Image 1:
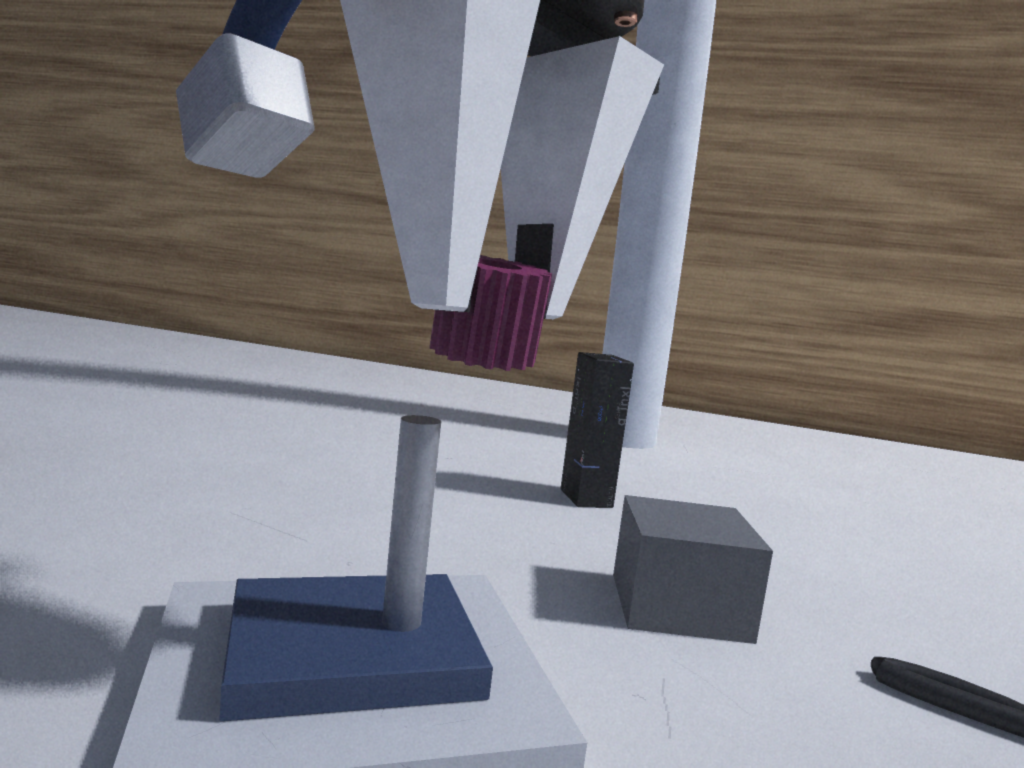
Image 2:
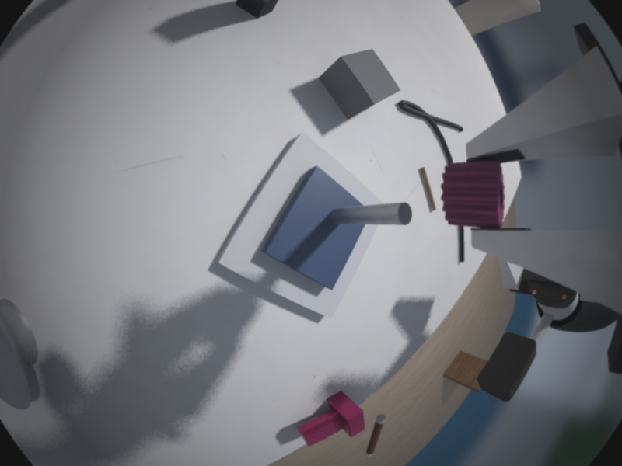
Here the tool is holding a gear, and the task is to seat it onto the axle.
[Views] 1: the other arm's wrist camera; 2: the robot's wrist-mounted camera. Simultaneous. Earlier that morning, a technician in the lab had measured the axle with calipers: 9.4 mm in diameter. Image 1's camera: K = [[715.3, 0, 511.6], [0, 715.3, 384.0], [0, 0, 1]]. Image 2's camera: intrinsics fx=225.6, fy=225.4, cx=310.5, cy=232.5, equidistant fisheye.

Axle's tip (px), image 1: (421, 419)
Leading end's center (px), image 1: (482, 354)
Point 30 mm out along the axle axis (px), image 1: (433, 290)
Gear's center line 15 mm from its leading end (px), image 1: (493, 289)
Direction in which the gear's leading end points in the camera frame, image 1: [-0.18, 0.94, 0.28]
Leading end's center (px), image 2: (451, 194)
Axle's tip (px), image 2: (405, 213)
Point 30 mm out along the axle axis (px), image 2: (472, 212)
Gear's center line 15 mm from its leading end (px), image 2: (487, 194)
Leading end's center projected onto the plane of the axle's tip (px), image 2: (418, 196)
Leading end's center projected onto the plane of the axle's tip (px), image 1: (474, 426)
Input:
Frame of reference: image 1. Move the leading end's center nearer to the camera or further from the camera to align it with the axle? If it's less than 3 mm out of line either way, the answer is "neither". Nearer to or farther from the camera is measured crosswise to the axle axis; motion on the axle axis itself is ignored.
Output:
neither
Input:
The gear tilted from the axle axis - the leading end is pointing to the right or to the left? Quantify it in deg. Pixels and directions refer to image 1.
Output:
3° left
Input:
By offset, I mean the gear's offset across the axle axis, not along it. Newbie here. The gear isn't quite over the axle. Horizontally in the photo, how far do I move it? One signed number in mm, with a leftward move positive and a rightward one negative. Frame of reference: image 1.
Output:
+12.5 mm
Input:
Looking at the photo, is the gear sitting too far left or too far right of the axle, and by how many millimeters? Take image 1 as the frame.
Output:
Too far right, 12.5 mm
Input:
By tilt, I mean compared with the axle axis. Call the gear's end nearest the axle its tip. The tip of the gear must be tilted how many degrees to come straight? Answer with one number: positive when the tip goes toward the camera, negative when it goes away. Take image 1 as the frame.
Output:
+8°
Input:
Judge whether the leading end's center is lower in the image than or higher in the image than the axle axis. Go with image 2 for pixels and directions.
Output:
Higher
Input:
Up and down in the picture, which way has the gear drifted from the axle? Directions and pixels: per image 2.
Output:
Up
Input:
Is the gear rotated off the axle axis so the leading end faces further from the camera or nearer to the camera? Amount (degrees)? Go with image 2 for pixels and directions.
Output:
7° nearer
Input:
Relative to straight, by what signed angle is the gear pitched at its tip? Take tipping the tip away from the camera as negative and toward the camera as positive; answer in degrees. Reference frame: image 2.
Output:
+7°
